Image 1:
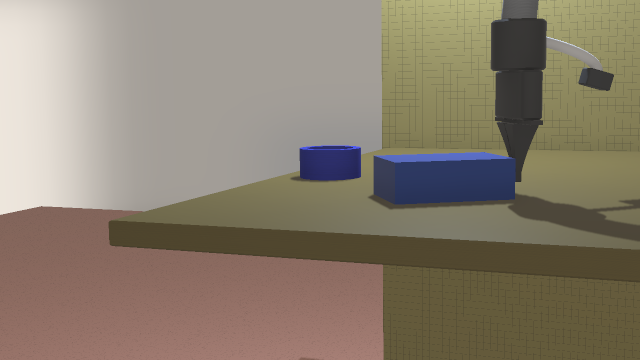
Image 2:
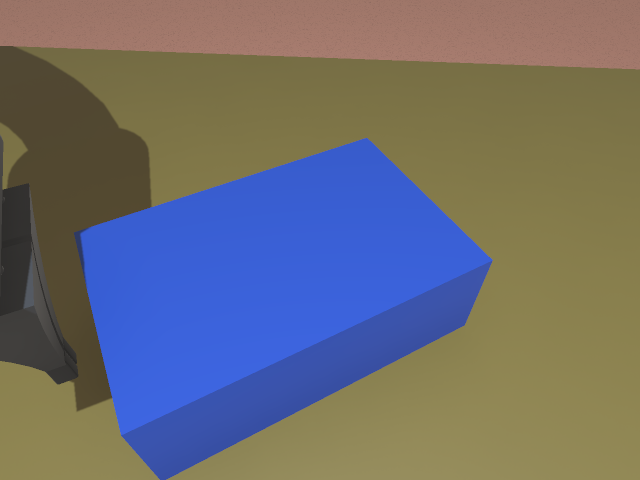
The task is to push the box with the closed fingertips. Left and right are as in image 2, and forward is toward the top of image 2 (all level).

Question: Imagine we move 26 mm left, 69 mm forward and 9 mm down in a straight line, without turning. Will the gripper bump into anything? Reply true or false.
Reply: false
